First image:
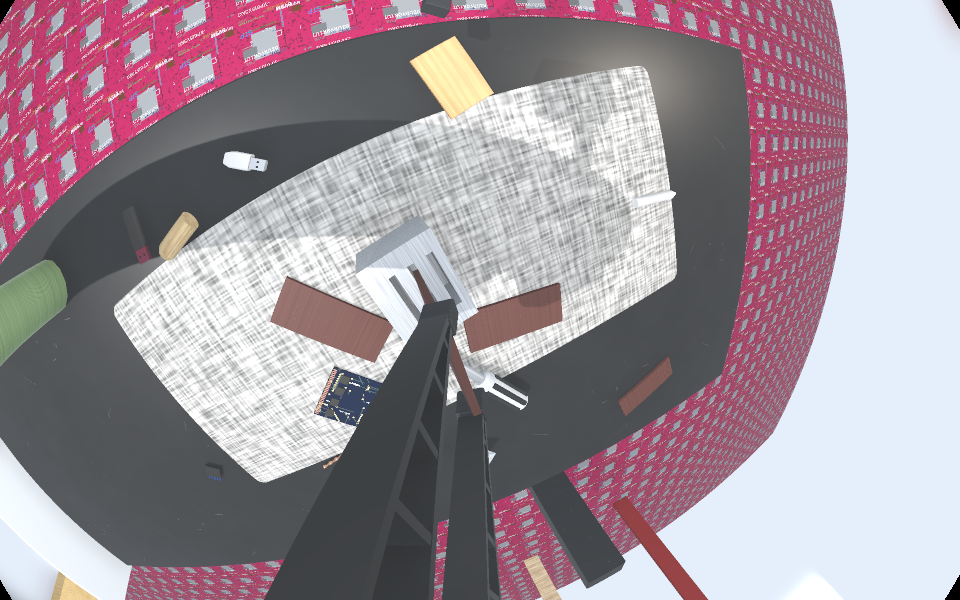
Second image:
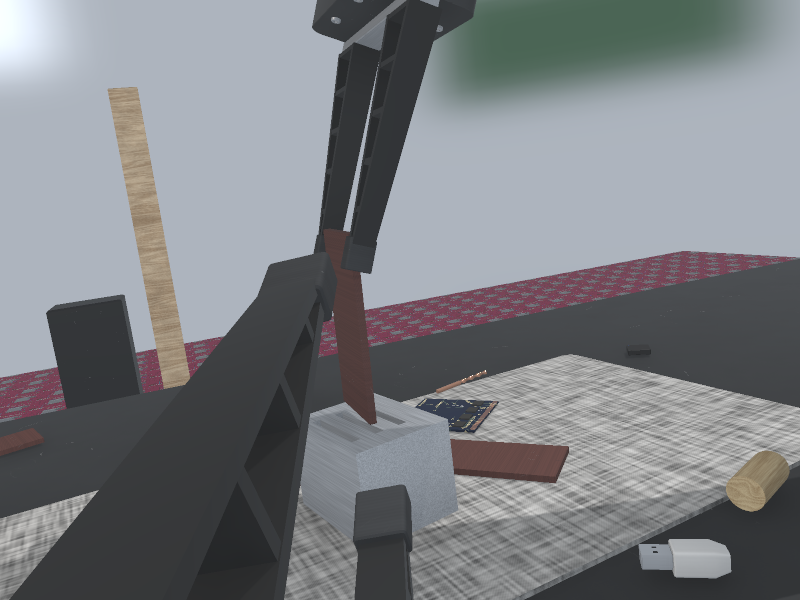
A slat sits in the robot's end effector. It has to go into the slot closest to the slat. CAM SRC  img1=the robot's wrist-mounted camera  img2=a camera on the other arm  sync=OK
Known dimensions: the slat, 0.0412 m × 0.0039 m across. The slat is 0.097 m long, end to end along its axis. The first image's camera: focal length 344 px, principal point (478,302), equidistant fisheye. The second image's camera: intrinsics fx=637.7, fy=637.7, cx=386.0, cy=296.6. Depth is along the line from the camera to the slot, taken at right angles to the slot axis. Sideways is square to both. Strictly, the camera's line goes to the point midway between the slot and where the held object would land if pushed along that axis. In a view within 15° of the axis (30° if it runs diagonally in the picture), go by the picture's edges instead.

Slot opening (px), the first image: (426,290)
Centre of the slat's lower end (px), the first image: (425,298)
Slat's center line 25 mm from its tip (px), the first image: (432,313)
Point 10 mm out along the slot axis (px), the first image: (429,296)
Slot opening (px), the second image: (358,422)
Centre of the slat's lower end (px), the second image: (359,411)
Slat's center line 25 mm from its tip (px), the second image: (354,366)
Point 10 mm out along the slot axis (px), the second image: (355,404)
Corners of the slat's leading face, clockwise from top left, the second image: (343,400), (350,399), (377,423), (369,425)
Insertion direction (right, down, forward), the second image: [0.12, 0.98, 0.16]
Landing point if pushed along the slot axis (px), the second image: (360,419)
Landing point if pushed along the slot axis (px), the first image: (424,295)

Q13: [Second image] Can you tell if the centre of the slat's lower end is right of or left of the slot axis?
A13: Right

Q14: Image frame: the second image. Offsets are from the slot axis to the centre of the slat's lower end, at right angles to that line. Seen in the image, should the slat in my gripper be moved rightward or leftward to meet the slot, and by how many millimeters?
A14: Leftward, 1.6 mm

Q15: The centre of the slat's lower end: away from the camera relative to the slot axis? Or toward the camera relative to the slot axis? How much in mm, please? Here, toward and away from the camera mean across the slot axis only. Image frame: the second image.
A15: 3.5 mm away

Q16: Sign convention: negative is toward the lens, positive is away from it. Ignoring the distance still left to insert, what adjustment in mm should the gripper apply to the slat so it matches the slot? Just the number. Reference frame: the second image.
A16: -3.5

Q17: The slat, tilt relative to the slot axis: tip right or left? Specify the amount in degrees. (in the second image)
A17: 1.2° left

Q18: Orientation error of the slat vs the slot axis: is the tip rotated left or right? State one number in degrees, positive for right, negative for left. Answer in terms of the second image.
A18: -1.2

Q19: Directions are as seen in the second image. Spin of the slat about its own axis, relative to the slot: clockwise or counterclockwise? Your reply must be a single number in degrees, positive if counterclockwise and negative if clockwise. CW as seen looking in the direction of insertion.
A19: -11.7

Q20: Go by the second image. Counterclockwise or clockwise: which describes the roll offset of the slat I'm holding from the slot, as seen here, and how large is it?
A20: Clockwise, 11.7°.

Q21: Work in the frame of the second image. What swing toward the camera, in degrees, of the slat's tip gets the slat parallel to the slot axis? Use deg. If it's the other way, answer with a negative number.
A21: 2.3

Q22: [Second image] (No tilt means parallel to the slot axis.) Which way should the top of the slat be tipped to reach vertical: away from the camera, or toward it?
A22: away

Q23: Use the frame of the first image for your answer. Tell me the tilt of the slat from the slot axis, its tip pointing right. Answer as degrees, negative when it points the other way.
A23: 0.2
